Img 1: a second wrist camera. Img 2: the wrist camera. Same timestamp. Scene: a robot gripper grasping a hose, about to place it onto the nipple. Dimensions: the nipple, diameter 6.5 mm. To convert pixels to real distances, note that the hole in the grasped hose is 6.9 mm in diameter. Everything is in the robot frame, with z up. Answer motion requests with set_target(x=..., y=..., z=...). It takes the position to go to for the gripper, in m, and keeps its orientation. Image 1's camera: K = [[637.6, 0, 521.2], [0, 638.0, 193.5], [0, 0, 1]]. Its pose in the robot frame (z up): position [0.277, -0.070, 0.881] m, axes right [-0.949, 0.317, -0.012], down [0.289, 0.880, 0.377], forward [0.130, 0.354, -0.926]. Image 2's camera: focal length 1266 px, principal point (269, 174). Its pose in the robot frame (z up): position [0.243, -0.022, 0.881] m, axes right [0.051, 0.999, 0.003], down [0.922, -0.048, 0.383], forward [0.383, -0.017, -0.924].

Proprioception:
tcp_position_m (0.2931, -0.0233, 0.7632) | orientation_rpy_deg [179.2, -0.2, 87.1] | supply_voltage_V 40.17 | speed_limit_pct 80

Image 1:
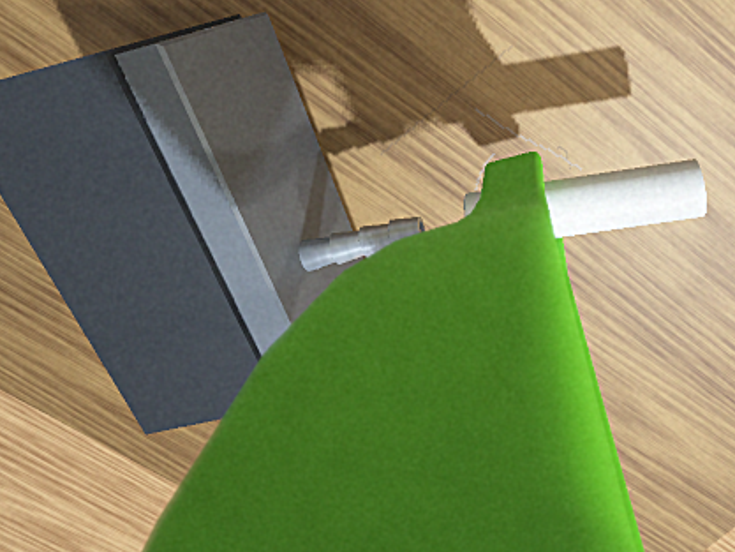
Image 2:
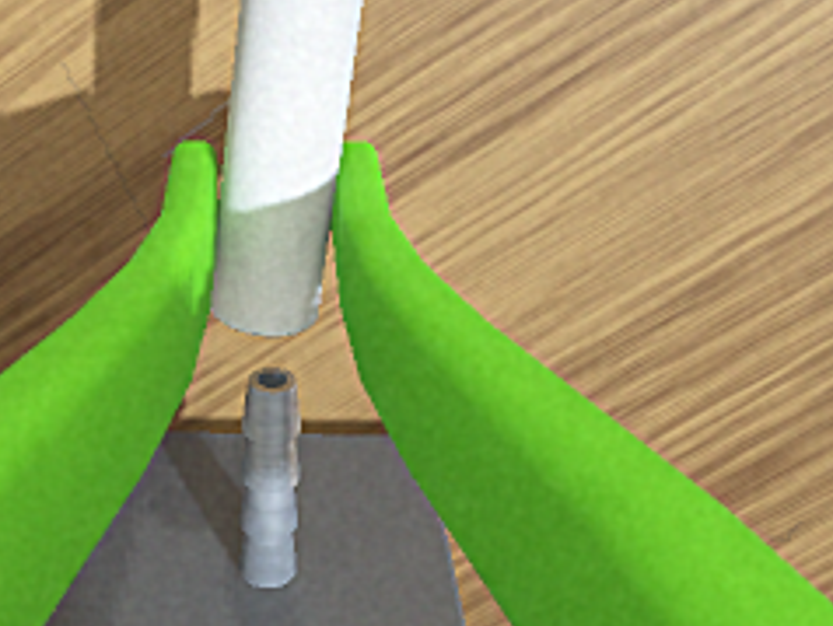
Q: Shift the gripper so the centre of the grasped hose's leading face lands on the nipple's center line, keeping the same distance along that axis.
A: set_target(x=0.2932, y=-0.0222, z=0.7588)

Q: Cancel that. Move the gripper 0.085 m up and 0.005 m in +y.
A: set_target(x=0.2931, y=-0.0183, z=0.8482)

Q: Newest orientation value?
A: [179.2, -0.2, 87.1]
